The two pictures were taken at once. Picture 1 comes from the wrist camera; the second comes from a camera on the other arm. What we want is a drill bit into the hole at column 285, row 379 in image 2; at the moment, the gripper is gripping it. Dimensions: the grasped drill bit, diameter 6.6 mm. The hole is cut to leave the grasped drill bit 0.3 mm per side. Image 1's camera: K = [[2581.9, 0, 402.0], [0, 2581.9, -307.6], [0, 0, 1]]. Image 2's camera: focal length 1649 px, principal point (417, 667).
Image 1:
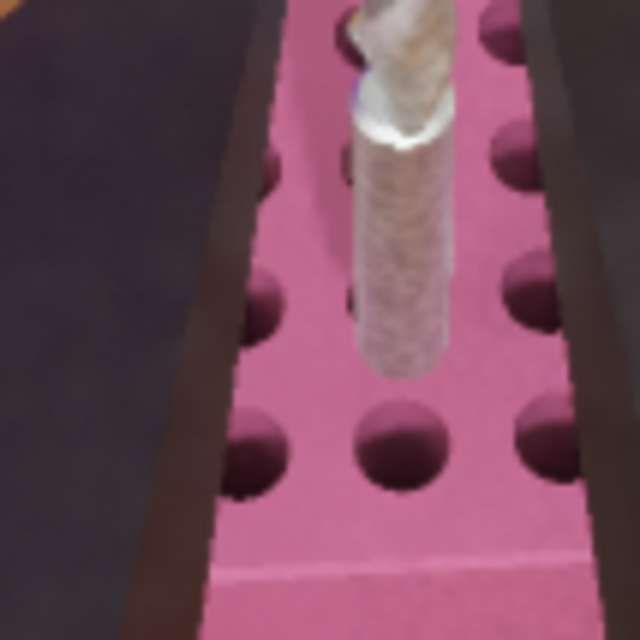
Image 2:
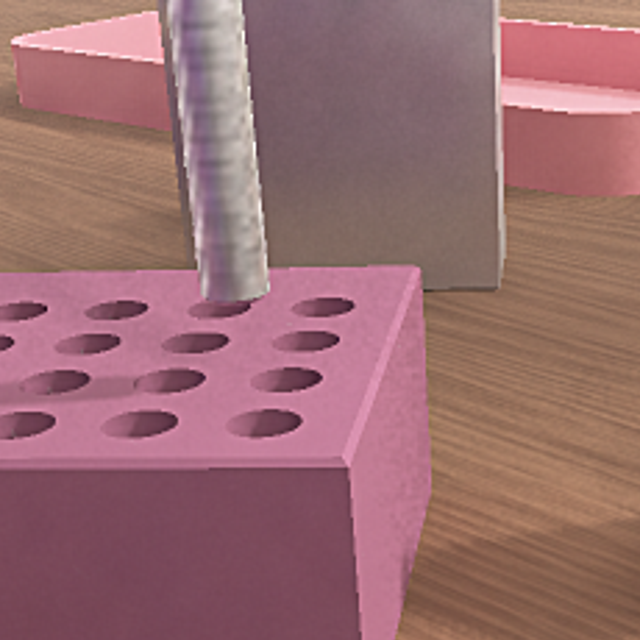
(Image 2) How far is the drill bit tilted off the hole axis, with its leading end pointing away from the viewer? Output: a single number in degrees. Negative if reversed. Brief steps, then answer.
If it were straight, the drill bit would be seen about 74° from end-on
It's seen about 74° from end-on
Its upper end leans 74 - 74 = 0°
Final answer: 0
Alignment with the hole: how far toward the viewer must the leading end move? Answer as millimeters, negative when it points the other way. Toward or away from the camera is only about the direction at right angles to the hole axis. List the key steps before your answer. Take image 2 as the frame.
Image 2: leading end at (236, 298), hole at (285, 379)
Image 1: leading end at (402, 341), hole at (401, 445)
Let g be the gap along the axis, d the offset away from image 2's camera, and s the offset to the right in image 2
s ≈ -4.0 mm
In image 2 it looks 8.1 mm out along the axis: 0.94 g + 0.33 d = 8.1
In image 1 it looks 0.0 mm across the axis (right is positive): 0.96 d + 0.27 s = 0.0
Solving: g = 8.2 mm, d = 1.1 mm
Final answer: 1.1
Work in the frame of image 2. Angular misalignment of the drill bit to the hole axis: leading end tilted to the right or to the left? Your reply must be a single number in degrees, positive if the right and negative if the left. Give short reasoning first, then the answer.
Leading end at (236, 298)
20 mm back along its center line: (212, 80)
If it were straight, that would be at (213, 80)
The difference has a component of 1.2 px to the left
At about 11.15 px/mm, that's 1.2 / 11.15 = 0.1 mm
Its upper end leans asin(0.1 / 20) = 0° that way
Final answer: 0
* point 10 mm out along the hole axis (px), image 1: (401, 385)
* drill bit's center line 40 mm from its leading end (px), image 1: (402, 35)
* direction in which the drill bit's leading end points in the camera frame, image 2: [0.05, 0.87, 0.49]
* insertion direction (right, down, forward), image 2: [0.05, 0.87, 0.49]
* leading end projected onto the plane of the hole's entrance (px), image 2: (244, 379)
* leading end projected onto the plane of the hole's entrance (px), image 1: (402, 391)
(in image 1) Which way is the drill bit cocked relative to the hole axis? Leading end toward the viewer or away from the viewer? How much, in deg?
0°
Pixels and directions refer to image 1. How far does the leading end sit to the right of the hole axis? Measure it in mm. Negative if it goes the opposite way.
0.0
